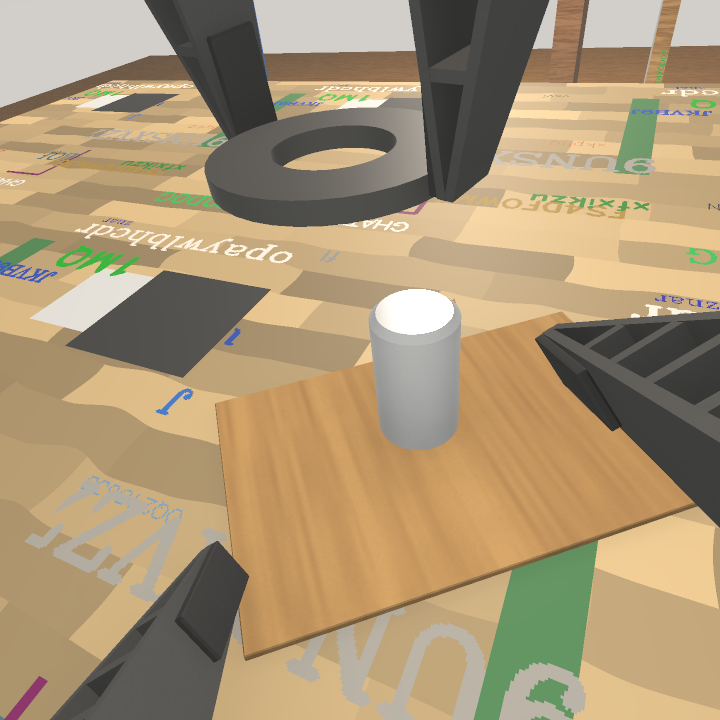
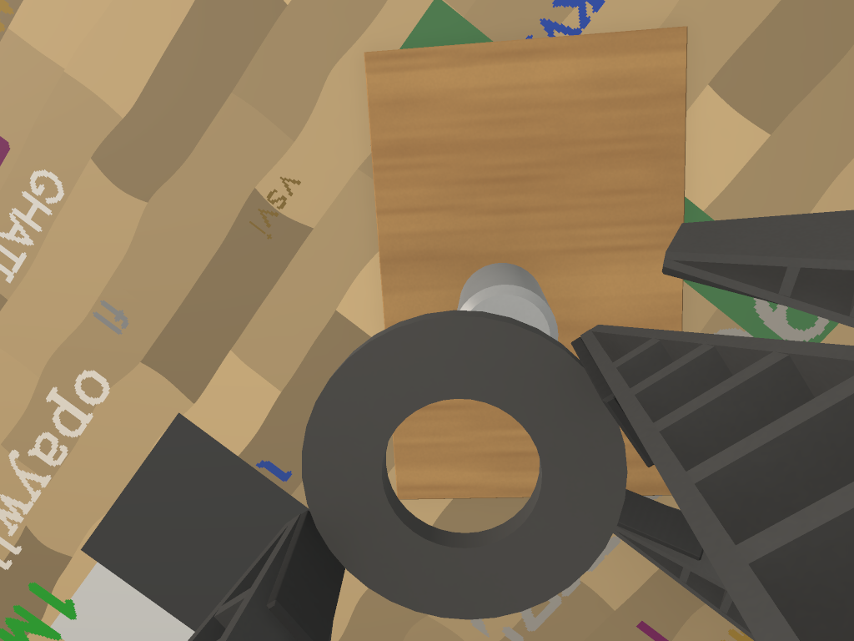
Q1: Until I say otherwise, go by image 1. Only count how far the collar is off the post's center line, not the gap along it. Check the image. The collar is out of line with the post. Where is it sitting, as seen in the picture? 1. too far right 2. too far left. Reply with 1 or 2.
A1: 2

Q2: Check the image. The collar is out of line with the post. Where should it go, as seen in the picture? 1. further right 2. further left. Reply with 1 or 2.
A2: 1

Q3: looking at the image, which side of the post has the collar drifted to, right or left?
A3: left

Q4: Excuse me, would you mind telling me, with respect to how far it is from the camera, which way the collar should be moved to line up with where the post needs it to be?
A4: Nearer the camera

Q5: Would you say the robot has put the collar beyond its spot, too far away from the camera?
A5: Yes

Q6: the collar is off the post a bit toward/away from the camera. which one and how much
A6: away, 5 mm
